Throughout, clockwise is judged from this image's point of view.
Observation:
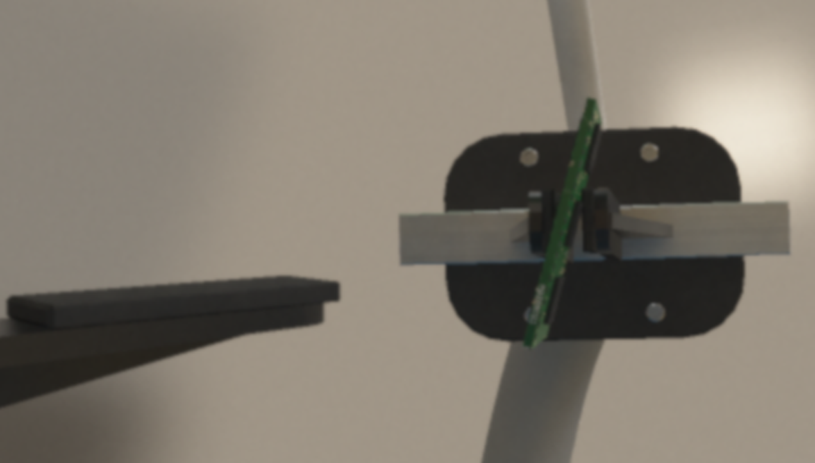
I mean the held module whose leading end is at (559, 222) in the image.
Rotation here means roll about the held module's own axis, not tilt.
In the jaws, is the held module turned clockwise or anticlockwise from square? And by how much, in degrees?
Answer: clockwise, 16°
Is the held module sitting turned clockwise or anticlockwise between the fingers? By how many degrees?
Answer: clockwise, 16°
